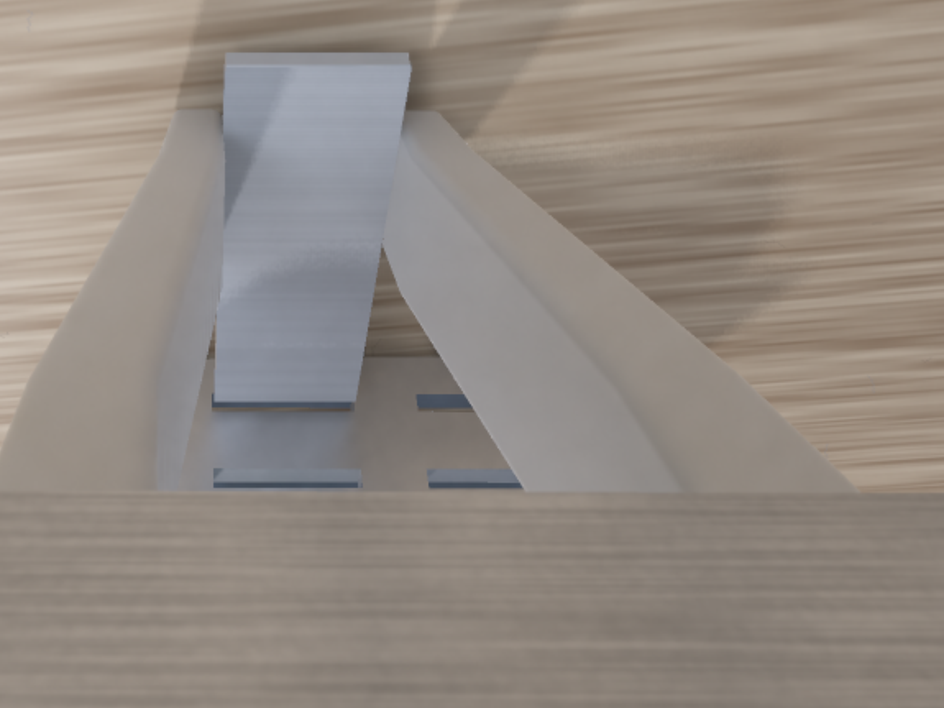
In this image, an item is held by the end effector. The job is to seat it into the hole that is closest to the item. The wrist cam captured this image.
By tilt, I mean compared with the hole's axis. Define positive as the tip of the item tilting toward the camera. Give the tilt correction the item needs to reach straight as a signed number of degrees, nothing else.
-5
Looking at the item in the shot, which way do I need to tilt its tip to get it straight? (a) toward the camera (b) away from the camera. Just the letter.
b
